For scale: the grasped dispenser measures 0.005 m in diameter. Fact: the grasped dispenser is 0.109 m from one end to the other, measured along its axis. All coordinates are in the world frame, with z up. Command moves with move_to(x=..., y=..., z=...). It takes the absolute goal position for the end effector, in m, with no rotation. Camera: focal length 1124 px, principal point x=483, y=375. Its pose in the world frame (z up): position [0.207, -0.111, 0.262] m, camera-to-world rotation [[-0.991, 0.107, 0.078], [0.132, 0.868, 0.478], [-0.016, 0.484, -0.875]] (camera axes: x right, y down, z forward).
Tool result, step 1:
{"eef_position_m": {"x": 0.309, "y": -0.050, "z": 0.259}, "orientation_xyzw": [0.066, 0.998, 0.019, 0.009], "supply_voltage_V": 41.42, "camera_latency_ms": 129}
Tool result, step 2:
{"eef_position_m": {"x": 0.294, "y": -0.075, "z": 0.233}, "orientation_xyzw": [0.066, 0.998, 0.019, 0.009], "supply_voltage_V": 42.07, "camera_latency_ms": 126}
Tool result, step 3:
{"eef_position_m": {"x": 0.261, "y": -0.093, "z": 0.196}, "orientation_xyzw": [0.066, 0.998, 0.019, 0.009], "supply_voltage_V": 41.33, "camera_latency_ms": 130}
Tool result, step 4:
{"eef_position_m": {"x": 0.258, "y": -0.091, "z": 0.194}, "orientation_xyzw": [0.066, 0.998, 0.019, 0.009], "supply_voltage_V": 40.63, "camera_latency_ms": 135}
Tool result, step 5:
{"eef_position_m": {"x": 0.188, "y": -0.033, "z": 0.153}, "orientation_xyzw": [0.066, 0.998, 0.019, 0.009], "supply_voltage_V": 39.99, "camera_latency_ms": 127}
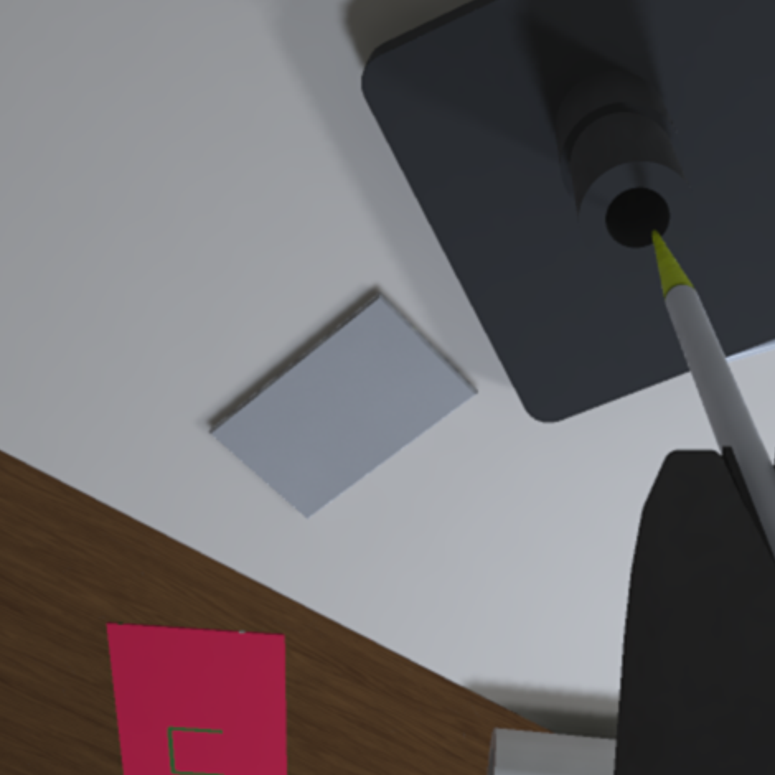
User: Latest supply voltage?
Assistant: 39.99 V

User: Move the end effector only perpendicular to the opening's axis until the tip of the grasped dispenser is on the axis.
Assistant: move_to(x=0.191, y=-0.035, z=0.153)
